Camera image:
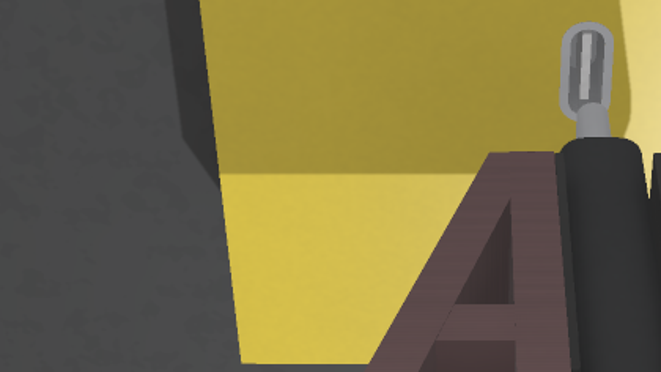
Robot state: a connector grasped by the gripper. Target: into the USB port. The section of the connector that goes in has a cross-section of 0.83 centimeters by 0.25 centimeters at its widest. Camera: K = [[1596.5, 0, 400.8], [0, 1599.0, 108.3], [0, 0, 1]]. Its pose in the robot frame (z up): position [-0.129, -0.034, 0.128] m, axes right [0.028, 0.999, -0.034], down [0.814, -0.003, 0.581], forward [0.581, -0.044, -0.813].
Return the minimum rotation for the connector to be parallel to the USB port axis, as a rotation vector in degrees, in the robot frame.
[0, 0, 0]
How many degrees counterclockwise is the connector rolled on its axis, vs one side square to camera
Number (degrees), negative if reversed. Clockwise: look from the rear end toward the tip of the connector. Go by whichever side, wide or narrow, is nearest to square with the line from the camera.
-8
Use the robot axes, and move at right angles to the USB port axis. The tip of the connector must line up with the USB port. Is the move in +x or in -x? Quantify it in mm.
-x, 2.1 mm
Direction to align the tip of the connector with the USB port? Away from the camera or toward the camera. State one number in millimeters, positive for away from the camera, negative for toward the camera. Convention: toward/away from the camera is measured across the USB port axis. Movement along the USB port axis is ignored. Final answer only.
-2.1
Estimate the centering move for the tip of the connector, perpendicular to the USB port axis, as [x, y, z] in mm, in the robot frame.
[-2.1, 0.0, 0.0]
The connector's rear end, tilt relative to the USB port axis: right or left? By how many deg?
0°
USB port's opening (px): [586, 72]
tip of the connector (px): [590, 142]
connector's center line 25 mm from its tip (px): [616, 363]
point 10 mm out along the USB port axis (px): [593, 144]
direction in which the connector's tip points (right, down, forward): [0.03, -0.58, 0.81]
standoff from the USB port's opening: 7.0 mm
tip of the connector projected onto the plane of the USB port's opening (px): [585, 93]
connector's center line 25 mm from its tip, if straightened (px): [613, 363]
